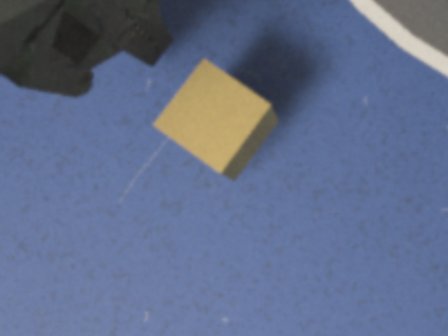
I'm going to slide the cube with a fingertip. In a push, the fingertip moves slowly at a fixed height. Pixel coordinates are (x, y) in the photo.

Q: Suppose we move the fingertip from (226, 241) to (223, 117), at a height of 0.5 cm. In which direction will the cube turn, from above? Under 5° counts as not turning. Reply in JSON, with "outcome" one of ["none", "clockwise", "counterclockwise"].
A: {"outcome": "counterclockwise"}
